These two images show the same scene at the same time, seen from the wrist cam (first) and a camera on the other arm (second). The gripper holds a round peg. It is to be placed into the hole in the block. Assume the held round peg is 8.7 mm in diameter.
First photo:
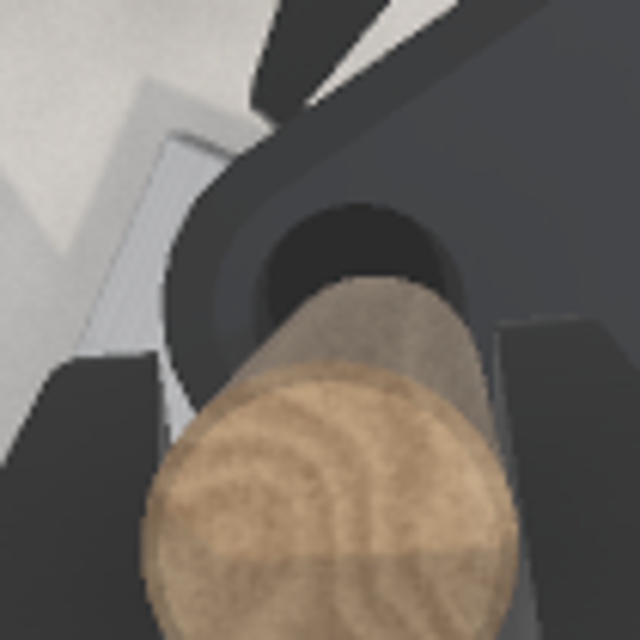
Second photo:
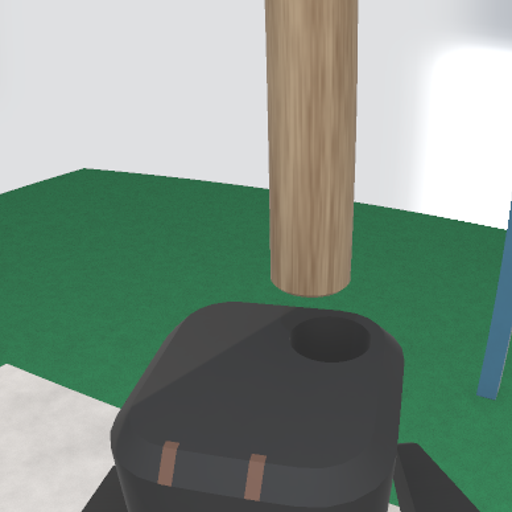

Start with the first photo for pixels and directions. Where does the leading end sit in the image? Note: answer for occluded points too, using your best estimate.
(375, 381)
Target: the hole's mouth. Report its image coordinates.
(359, 311)
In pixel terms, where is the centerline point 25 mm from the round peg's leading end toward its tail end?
(359, 438)
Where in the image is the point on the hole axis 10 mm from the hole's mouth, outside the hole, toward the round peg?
(360, 322)
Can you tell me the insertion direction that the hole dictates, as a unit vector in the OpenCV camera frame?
[0.03, 0.14, 0.99]
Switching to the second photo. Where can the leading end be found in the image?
(310, 280)
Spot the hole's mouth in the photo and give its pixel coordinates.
(330, 338)
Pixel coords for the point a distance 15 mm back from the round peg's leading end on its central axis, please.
(312, 146)
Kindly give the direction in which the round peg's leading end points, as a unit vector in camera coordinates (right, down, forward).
[0.04, 0.85, 0.53]
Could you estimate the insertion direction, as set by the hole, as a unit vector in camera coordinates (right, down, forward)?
[0.06, 0.83, 0.55]
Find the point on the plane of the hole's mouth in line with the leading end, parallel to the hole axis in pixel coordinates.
(310, 331)
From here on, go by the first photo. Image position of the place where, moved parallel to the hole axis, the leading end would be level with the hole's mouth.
(373, 371)
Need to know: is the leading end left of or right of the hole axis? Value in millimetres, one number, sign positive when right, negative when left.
0.6
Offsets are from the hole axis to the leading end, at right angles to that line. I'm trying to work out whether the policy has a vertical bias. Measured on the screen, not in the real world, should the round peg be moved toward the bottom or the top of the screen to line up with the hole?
Top
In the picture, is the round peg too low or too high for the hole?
It's too low in the picture.
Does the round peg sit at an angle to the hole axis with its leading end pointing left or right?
right
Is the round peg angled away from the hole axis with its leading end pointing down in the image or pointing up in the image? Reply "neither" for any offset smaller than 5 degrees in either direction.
neither
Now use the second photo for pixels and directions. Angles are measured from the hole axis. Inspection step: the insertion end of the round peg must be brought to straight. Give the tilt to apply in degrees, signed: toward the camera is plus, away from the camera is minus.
-2°
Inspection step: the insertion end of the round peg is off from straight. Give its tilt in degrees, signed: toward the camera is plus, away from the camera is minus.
2°
